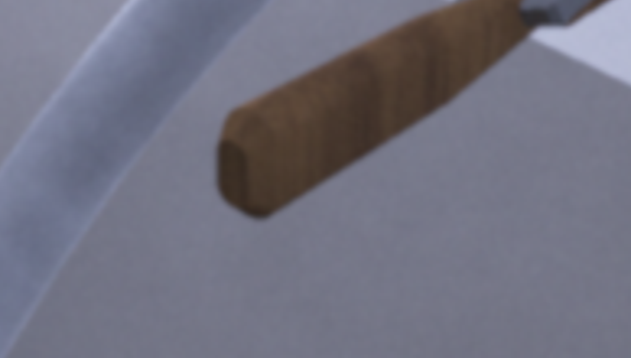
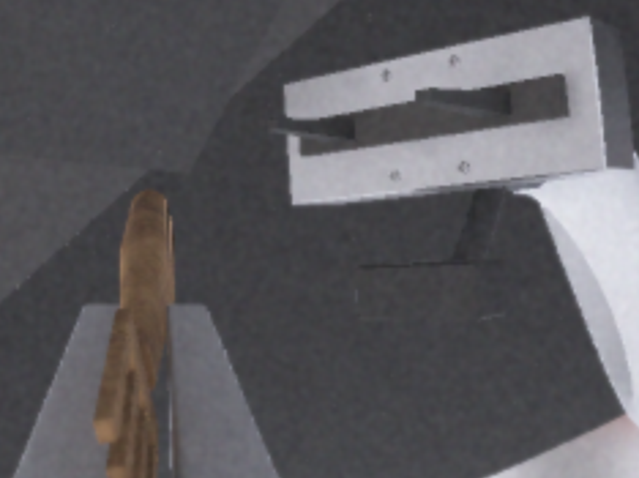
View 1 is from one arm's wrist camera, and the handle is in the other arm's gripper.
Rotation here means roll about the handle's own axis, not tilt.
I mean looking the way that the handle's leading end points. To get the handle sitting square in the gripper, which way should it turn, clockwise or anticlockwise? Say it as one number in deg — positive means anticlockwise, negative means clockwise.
-13
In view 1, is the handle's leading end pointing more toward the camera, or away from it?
toward
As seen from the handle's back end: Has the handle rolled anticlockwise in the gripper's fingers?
yes
